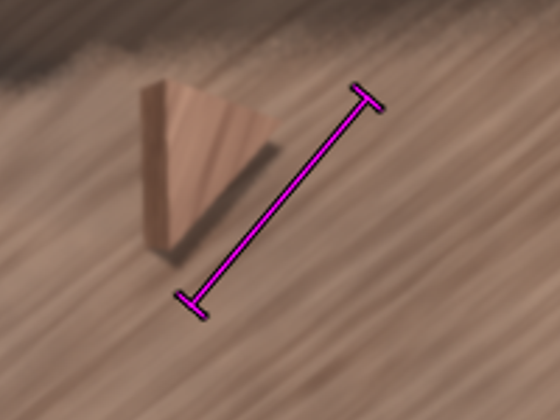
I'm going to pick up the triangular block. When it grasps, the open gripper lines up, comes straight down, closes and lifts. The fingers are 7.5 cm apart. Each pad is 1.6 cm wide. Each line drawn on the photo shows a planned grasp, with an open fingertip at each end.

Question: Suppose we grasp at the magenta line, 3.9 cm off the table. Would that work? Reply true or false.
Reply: false
